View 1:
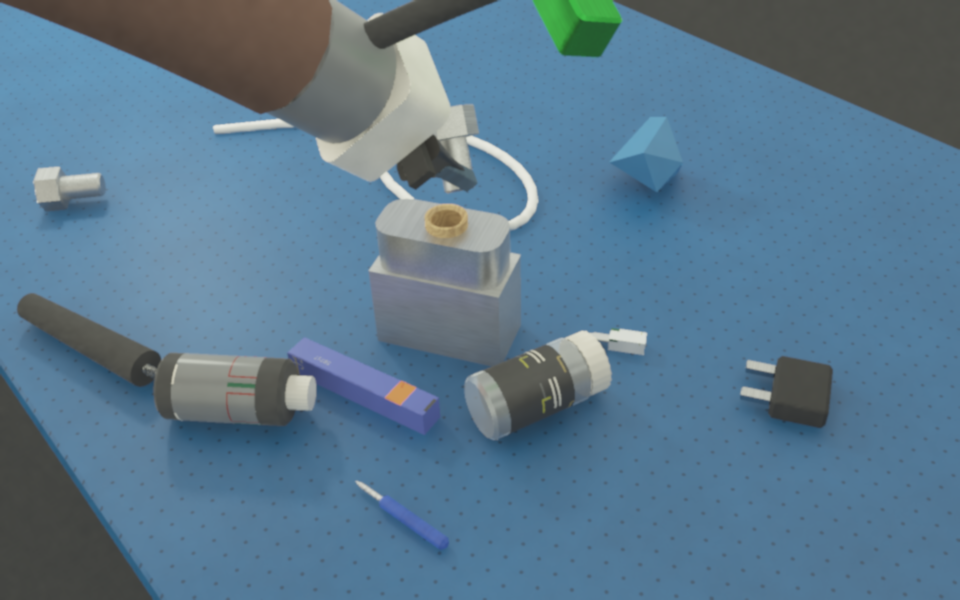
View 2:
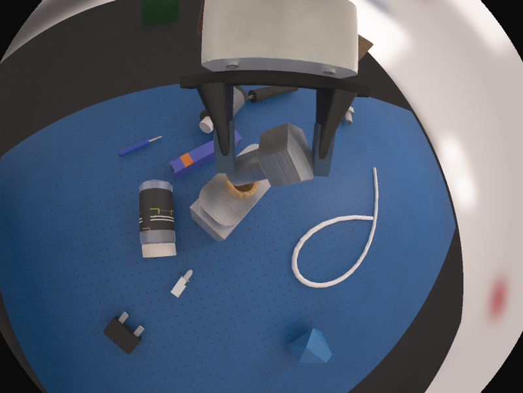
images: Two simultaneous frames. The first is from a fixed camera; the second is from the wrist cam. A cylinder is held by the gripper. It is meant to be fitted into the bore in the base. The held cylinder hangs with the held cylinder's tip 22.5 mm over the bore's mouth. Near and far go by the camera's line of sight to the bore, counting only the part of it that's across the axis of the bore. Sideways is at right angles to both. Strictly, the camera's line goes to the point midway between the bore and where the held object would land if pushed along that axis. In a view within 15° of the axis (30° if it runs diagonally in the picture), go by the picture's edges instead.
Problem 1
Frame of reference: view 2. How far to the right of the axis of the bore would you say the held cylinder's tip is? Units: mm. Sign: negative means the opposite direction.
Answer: -8
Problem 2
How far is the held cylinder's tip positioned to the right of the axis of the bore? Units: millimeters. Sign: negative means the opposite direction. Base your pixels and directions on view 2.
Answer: -8
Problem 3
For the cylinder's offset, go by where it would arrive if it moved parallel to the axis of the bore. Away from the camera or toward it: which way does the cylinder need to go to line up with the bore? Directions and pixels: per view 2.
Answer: away
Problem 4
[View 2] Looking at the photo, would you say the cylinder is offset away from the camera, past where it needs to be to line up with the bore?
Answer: No
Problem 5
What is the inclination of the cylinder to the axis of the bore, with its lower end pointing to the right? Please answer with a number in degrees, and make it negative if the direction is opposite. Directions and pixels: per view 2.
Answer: -32
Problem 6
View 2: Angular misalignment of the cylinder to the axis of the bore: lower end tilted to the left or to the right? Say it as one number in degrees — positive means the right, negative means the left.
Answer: -32
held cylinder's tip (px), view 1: (460, 191)
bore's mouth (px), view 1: (446, 216)
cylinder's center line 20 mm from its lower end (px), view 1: (453, 153)
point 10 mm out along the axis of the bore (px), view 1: (445, 201)
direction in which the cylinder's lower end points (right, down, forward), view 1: [0.19, 0.98, 0.12]
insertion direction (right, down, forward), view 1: [0.03, 0.76, 0.65]
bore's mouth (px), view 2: (243, 179)
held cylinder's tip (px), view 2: (234, 172)
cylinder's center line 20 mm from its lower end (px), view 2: (261, 163)
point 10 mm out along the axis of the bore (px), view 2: (247, 174)
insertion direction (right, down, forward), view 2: [-0.32, 0.28, 0.90]
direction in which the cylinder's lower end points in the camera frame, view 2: [-0.81, 0.15, 0.57]
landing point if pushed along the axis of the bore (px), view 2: (228, 185)
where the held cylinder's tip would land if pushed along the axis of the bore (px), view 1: (462, 225)
